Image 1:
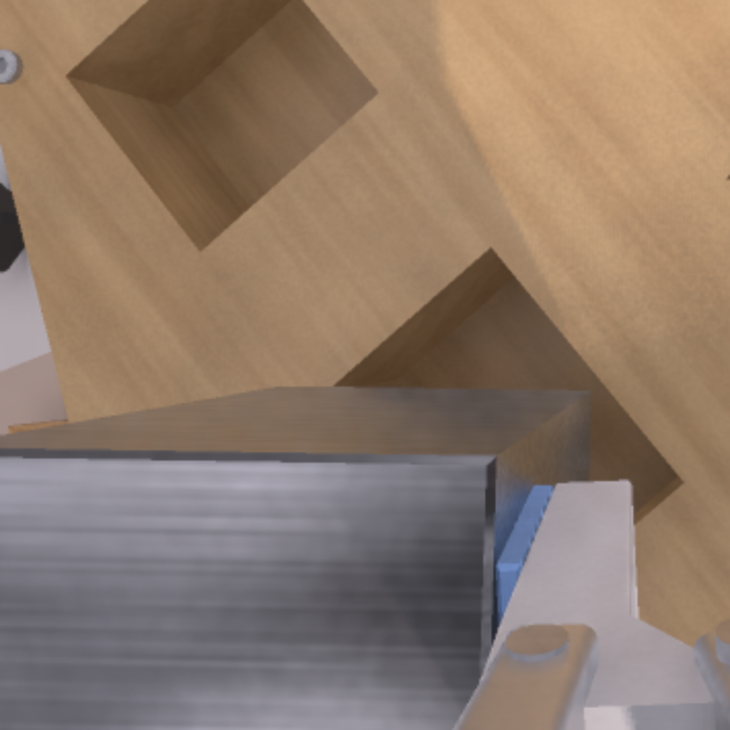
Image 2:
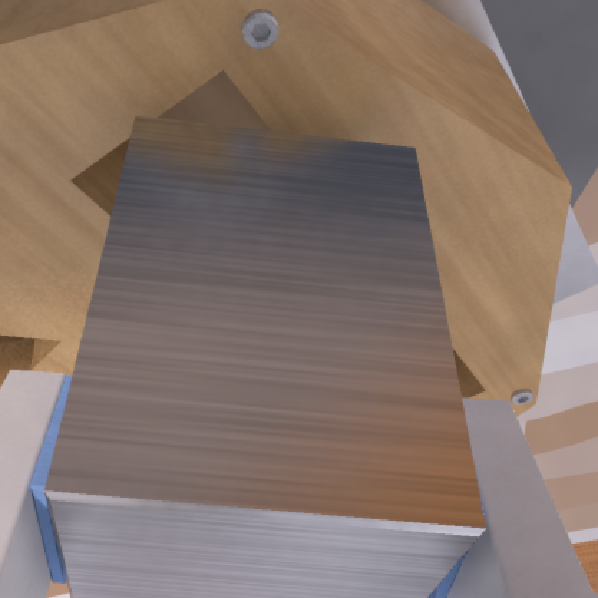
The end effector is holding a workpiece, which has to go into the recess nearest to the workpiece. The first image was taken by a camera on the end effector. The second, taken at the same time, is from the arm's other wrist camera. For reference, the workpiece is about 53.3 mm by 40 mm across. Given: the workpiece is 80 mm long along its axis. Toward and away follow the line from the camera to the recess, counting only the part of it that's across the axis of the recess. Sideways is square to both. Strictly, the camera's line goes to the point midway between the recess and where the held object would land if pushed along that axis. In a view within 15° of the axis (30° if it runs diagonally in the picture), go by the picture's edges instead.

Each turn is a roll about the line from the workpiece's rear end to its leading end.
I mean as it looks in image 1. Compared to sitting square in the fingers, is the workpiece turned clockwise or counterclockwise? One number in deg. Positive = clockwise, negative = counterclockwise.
3
